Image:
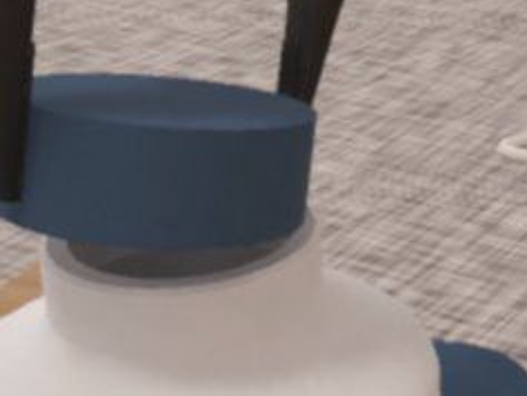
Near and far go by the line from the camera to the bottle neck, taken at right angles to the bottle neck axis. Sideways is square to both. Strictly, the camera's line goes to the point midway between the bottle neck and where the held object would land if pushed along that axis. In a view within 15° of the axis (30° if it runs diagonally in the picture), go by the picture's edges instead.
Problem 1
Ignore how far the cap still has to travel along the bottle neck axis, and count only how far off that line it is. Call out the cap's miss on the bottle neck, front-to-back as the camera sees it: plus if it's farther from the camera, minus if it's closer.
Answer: -4 mm
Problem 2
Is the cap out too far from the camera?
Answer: No
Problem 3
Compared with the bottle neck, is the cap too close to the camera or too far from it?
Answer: Too close
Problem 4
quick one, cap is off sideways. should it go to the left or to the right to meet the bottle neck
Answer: to the right
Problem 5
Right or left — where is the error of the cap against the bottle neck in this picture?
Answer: Left
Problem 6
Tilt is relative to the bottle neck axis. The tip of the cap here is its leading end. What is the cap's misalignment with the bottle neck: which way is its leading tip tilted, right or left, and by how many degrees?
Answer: Left, 8.8 degrees
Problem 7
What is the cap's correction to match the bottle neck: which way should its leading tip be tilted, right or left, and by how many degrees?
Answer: Right, 8.8 degrees
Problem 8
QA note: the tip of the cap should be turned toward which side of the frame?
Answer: Right
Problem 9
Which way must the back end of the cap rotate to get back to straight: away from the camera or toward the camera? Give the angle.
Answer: Toward the camera, 9.8°
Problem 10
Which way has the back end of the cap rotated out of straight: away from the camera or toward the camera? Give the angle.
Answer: Away from the camera, 9.8°
